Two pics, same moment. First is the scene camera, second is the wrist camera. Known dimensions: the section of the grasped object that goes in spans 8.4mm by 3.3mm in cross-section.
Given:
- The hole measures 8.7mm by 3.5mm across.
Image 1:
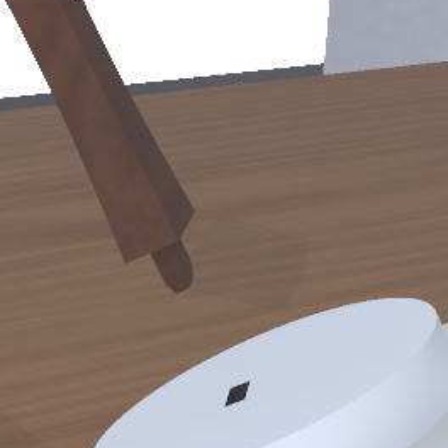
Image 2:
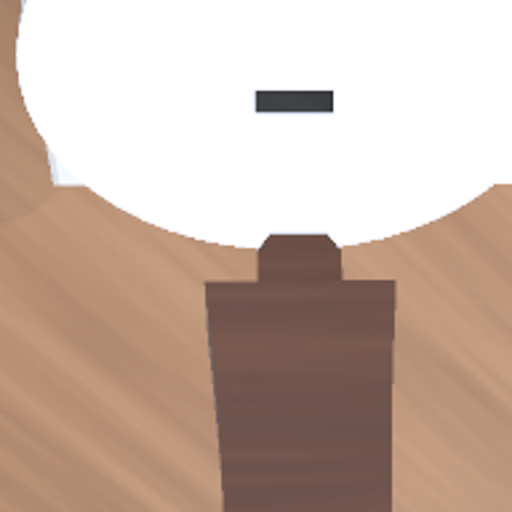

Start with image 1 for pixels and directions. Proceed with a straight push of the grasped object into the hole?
Yes. It's lined up and straight, so guide it straight in.
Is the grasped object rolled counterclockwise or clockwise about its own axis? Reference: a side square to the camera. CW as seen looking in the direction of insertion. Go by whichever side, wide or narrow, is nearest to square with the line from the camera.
Clockwise
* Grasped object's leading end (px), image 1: (184, 285)
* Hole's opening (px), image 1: (237, 393)
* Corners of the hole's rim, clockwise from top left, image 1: (230, 388), (250, 380), (244, 399), (224, 407)
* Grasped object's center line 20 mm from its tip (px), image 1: (129, 172)
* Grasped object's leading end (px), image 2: (298, 240)
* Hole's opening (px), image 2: (293, 101)
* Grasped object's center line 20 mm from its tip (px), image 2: (303, 405)
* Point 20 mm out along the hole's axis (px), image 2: (298, 244)
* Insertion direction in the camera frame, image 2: [-0.06, -0.80, 0.59]
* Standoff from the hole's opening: 19.5 mm
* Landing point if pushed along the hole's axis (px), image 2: (293, 101)
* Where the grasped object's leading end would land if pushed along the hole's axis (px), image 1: (237, 393)
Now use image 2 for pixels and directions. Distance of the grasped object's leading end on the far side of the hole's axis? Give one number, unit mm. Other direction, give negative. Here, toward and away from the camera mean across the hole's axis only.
0.0
